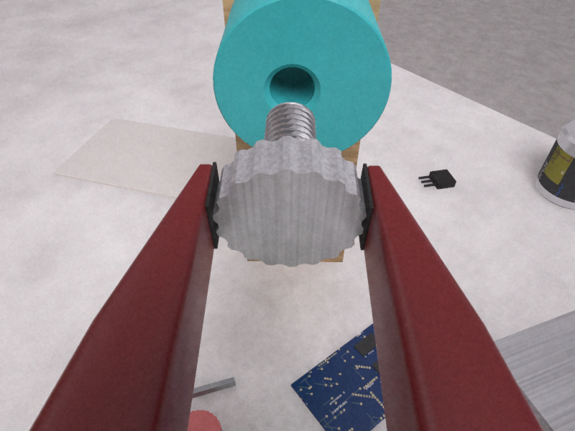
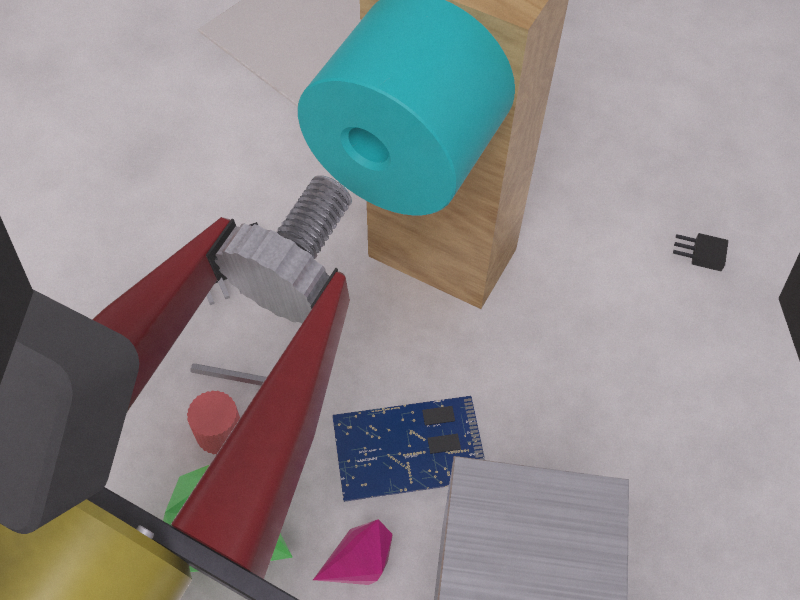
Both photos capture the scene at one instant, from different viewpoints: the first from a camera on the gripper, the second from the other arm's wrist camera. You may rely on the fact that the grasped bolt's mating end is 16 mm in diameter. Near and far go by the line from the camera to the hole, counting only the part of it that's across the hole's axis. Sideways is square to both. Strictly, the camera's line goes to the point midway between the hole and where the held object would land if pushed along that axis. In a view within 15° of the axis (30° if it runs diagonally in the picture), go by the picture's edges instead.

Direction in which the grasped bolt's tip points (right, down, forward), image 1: [0.01, -0.75, 0.66]
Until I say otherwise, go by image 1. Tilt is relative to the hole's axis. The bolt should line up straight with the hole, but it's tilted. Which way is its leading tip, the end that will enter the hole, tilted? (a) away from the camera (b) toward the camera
b
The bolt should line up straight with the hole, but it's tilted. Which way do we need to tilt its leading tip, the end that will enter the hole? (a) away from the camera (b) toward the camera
a
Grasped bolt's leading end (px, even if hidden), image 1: [290, 121]
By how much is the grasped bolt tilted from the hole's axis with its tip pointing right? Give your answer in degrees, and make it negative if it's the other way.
0
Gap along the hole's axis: 21.1 mm
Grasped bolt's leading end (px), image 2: [332, 189]
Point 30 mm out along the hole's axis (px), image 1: [291, 139]
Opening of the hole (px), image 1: [292, 91]
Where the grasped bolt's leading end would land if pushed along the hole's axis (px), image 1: [290, 89]
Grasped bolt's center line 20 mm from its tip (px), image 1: [290, 164]
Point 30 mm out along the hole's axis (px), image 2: [320, 210]
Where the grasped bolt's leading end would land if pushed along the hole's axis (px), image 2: [364, 147]
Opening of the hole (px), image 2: [365, 149]
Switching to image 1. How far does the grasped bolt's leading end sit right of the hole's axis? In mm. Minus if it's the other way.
-0.5
